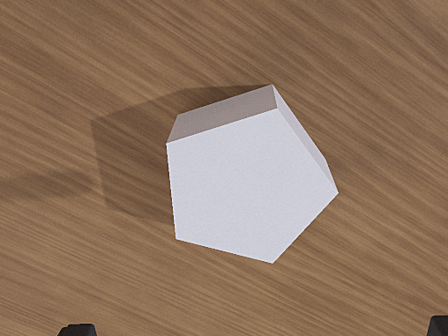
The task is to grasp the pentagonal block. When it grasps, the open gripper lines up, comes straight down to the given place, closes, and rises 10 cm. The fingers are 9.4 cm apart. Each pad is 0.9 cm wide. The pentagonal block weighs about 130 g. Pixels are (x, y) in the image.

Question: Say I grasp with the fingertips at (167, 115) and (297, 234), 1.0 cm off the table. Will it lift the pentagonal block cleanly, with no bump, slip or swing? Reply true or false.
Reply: true
